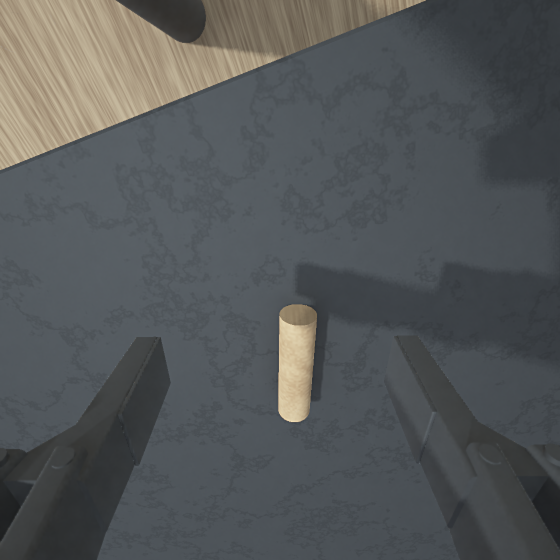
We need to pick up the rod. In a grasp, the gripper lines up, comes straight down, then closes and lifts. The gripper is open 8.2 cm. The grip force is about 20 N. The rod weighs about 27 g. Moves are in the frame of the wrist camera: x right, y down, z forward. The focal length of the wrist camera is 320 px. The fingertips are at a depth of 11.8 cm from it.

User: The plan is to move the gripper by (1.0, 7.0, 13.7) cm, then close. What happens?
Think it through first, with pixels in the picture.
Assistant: Open fingertips: (239, 404) and (342, 404)
Their height above the table: 1.1 cm
Way in: clear.
The fingers overlap it by 1.4 cm from their tips.
Width at the pads: 2.4 cm
Once gripped, the pads press on it head-on.
Weight: about 27 g
Center of mass: (295, 365), 4.0 cm horizontally from the middle of where it's gripped
The pads can hold that.
Answer: It's held firmly, and lifts cleanly.

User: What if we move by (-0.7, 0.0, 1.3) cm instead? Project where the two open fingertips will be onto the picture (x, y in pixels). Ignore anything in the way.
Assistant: (159, 352) and (359, 351)

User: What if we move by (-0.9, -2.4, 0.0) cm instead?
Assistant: (140, 294) and (363, 293)
